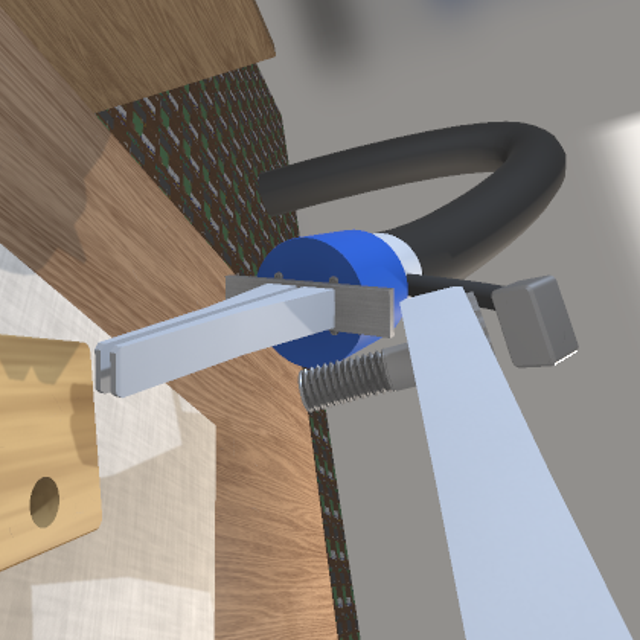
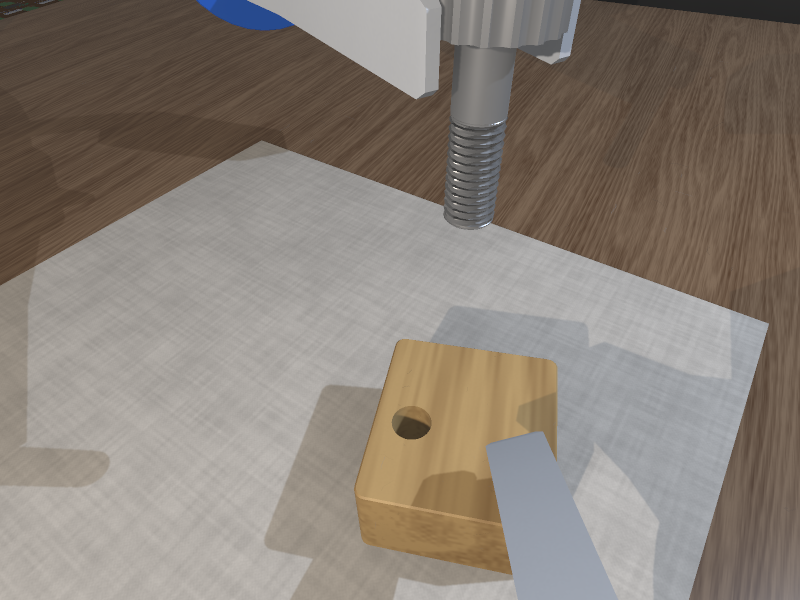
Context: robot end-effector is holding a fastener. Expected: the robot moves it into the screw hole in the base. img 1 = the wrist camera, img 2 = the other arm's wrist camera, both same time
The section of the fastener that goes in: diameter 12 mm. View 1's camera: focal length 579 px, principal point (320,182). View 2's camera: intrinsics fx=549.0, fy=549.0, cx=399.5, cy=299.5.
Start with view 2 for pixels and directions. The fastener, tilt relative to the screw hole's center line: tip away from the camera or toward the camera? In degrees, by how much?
toward, 2°
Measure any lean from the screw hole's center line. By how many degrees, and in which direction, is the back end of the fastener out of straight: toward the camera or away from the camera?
2°, away from the camera
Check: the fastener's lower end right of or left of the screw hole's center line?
right
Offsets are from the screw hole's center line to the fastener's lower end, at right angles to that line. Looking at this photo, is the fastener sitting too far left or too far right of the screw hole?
It's sitting too far right.
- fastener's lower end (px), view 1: (304,391)
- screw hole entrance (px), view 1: (45,501)
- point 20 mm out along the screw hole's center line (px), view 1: (106,487)
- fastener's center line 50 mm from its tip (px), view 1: (479,346)
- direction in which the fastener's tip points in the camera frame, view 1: [-0.94, 0.29, 0.15]
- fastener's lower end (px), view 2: (468,216)
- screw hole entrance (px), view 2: (411,422)
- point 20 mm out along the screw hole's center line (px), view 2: (411,385)
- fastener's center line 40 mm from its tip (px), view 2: (486,34)
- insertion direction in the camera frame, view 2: [0.02, 0.73, 0.69]
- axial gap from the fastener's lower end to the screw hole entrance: 84 mm
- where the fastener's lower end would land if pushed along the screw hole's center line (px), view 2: (451,422)
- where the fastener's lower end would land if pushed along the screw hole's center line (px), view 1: (37,454)
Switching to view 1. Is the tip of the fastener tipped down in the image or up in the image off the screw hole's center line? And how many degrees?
down, 1°
